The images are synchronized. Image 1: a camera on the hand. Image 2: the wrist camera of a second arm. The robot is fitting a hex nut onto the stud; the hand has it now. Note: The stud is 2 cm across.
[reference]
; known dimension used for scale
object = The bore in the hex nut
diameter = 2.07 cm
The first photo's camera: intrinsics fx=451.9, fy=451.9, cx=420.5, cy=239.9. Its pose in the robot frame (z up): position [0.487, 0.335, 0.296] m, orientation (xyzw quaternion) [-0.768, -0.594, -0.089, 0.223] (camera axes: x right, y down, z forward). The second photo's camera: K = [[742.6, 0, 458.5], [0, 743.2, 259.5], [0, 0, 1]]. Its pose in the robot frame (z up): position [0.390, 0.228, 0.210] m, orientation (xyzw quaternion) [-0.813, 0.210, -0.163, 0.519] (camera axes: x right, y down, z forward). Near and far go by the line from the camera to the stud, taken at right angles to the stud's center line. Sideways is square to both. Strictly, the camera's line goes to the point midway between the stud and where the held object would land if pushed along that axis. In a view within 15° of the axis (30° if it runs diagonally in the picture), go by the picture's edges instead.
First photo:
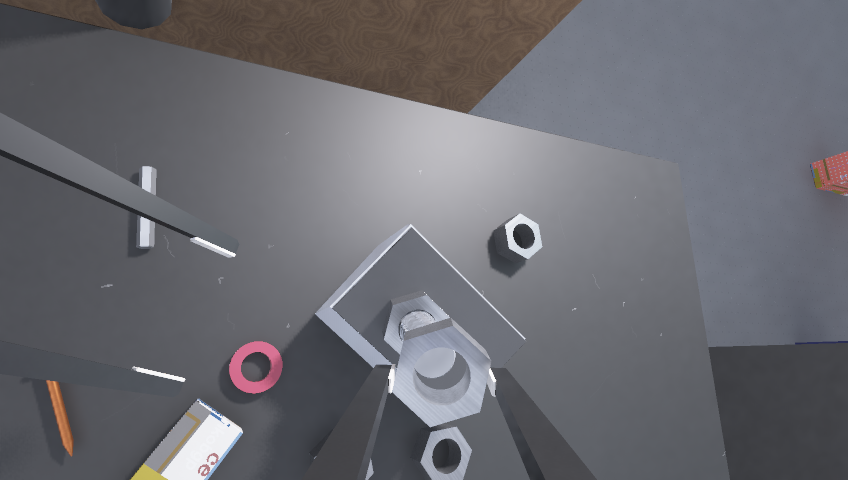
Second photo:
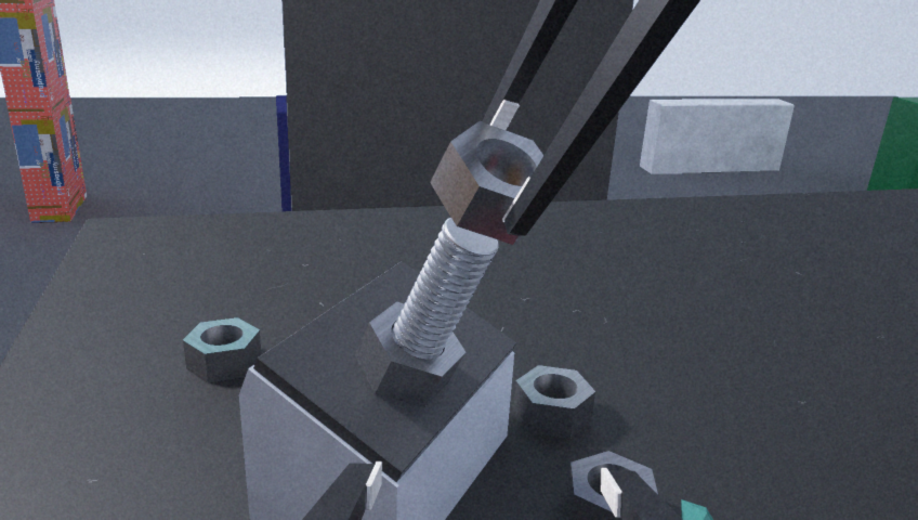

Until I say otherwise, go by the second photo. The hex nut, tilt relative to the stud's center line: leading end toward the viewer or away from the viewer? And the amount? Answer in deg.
9 degrees away
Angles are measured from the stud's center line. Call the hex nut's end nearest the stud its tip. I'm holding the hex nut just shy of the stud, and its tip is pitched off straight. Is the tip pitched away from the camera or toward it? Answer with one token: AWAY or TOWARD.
AWAY
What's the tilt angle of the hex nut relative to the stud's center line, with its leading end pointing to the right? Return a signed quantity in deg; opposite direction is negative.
-3
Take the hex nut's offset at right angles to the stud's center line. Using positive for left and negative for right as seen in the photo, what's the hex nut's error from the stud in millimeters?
+1 mm
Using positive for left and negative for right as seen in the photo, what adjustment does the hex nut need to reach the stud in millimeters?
-1 mm
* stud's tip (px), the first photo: (433, 356)
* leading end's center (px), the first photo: (440, 363)
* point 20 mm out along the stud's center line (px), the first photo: (442, 372)
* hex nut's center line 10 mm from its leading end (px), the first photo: (441, 370)
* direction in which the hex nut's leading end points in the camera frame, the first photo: [0.02, 0.00, 1.00]
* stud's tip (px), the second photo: (472, 233)
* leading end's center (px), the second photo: (484, 201)
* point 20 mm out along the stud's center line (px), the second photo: (498, 184)
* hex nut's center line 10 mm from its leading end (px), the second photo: (497, 178)
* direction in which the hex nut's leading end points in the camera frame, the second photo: [-0.39, 0.65, 0.66]
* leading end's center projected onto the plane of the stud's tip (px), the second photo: (468, 232)
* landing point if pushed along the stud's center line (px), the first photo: (434, 354)
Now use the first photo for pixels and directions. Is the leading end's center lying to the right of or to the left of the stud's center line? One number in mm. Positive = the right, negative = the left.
1
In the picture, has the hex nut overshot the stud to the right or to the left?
It has overshot to the right.
